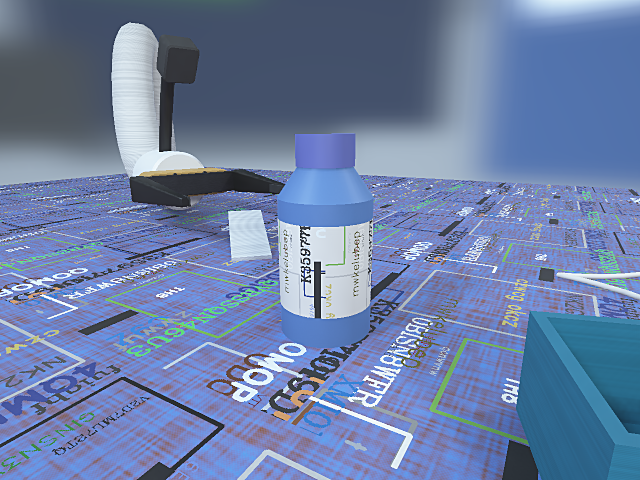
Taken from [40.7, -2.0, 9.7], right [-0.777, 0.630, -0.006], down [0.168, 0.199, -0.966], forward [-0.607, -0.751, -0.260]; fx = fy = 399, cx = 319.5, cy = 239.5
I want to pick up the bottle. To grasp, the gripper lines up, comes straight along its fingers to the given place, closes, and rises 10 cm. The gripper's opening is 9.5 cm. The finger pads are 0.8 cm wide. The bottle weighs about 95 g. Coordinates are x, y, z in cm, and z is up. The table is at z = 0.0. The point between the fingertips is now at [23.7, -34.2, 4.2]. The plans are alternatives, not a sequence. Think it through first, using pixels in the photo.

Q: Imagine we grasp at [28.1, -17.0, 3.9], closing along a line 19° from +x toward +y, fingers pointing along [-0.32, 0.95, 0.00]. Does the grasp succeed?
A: Open fingertips: [268, 278] and [367, 231]
Their height above the table: 3.9 cm
Way in: clear.
The fingers overlap it by 2.1 cm from their tips.
Width at the pads: 4.5 cm
Once gripped, the pads press on it about 5° from head-on.
Weight: about 95 g
Center of mass: [325, 248]
The pads can hold that.
Answer: Yes.

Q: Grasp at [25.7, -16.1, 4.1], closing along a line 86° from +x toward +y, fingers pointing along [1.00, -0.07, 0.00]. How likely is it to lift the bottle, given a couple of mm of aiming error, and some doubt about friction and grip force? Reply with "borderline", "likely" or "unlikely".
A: Open fingertips: [321, 225] and [447, 264]
Their height above the table: 4.1 cm
Way in: clear.
Between the pads: nothing. They close 0.6 cm short of it.
Answer: unlikely

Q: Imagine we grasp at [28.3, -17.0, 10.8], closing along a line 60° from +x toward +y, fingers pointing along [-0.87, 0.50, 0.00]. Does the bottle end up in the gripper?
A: Open fingertips: [310, 113] and [347, 100]
Their height above the table: 10.8 cm
Way in: clear.
Between the pads: nothing. They close 0.7 cm to the side of it.
Answer: No.

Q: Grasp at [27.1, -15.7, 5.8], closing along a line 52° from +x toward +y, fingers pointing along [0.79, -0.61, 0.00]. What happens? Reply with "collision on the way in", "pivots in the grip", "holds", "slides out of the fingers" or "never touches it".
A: Open fingertips: [351, 199] and [376, 241]
Their height above the table: 5.8 cm
Way in: clear.
The fingers overlap it by 0.6 cm from their tips.
They meet a corner or a slope.
That's too steep for friction to hold.
Answer: slides out of the fingers

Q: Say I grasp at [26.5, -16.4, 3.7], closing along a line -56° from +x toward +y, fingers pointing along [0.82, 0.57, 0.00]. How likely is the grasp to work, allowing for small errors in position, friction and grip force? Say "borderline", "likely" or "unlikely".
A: Open fingertips: [274, 243] and [453, 257]
Their height above the table: 3.7 cm
Way in: clear.
The fingers overlap it by 0.7 cm from their tips.
They only catch its edge, so the first finger pushes it aside.
Answer: unlikely

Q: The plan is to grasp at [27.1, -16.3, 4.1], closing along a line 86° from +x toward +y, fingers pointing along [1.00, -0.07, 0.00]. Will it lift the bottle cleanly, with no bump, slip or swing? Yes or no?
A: Open fingertips: [301, 228] and [422, 270]
Their height above the table: 4.1 cm
Way in: clear.
The fingers overlap it by 0.9 cm from their tips.
They meet a corner or a slope.
That's too steep for friction to hold.
Answer: No
